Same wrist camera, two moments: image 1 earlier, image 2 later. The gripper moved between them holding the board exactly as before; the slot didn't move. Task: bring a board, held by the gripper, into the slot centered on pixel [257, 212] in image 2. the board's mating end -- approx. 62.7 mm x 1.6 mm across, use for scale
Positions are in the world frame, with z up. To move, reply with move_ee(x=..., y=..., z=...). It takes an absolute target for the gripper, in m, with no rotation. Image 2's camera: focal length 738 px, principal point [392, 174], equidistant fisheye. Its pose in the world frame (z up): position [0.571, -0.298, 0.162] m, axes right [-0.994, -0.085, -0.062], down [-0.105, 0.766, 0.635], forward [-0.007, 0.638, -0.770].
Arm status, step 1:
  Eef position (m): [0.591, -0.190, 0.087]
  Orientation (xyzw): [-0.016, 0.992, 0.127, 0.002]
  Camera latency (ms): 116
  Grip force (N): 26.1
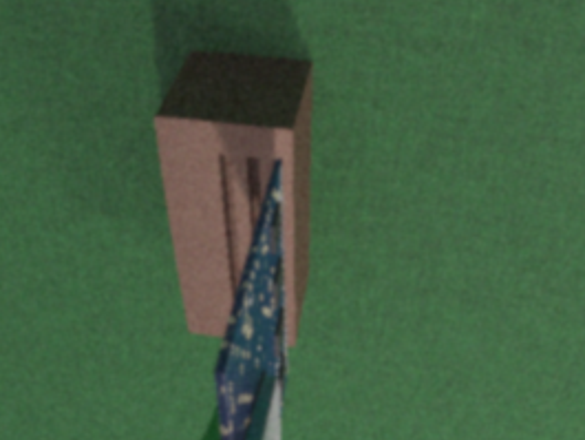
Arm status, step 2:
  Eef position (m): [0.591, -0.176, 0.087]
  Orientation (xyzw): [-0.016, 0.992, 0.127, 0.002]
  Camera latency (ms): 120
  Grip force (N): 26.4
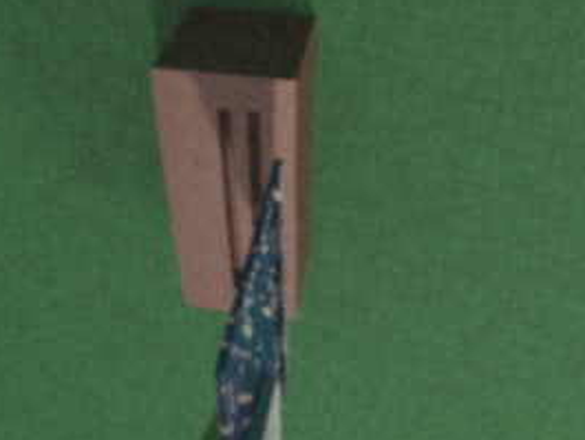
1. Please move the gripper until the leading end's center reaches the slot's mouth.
move_ee(x=0.601, y=-0.175, z=0.065)
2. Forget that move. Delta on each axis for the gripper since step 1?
[0.000, 0.014, 0.000]
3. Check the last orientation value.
[-0.016, 0.992, 0.127, 0.002]
